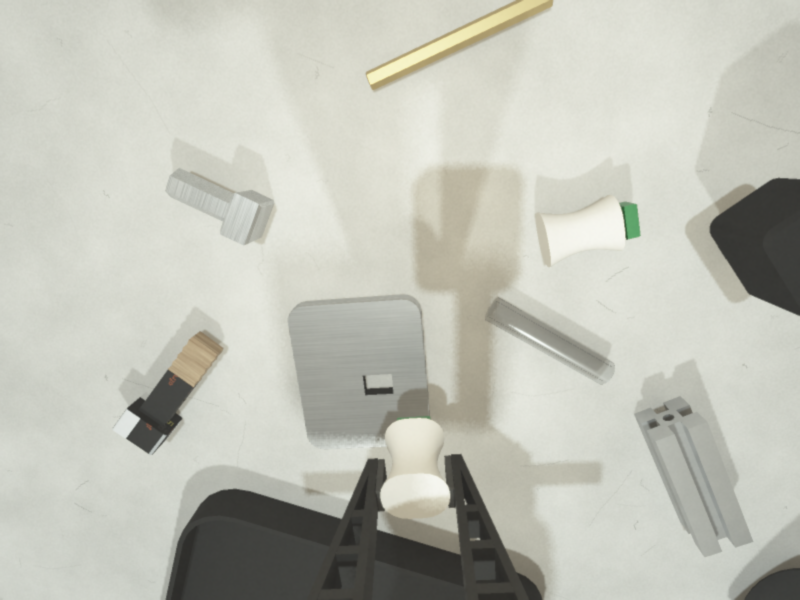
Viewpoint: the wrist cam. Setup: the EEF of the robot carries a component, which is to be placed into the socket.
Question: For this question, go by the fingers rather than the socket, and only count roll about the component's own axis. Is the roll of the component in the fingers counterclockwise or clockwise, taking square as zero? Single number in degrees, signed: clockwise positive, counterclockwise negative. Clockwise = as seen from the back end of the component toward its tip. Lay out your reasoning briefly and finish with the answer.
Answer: Across its tip, its midline runs from (398, 427) to (430, 425)
Square in the fingers, that would run from (398, 427) to (430, 425)
So it's rolled about 0°
So: 0
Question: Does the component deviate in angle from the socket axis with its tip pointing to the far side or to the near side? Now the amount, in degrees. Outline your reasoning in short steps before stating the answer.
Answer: If it were straight, the component would be seen about 32° from end-on
It's seen about 38° from end-on
Its back end leans 38 - 32 = 6° to the far side, so its tip points to the near side
So: Near side, 6 degrees
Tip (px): (414, 426)
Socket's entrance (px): (378, 384)
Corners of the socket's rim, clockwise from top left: (362, 375), (391, 374), (393, 393), (365, 395)
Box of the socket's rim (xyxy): [362, 374, 393, 395]
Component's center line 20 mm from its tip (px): (414, 466)
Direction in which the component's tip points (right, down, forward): [0.02, -0.39, 0.92]
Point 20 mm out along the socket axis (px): (372, 409)
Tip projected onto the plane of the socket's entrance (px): (416, 389)
